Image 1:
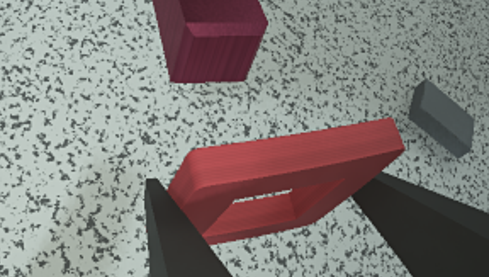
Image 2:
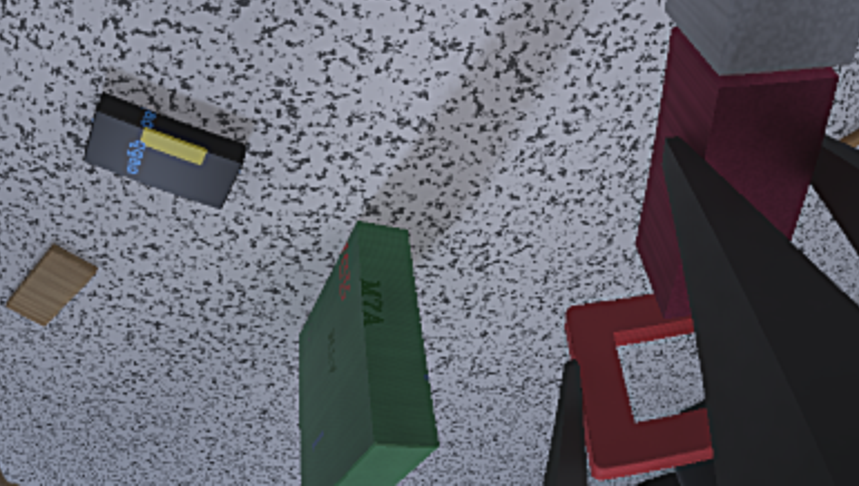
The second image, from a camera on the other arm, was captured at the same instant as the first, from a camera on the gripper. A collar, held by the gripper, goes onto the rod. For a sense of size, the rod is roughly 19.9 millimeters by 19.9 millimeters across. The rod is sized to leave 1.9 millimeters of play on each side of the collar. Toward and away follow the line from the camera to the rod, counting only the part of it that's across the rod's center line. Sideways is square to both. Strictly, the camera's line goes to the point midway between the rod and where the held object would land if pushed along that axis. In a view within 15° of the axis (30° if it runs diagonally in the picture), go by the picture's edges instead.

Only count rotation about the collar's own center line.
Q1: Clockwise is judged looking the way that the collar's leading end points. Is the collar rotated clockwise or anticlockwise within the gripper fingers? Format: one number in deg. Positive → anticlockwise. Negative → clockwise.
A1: 2
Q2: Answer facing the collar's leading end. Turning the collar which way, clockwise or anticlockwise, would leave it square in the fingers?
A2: Anticlockwise
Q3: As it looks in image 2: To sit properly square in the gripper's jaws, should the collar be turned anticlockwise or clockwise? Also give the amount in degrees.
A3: 2° anticlockwise
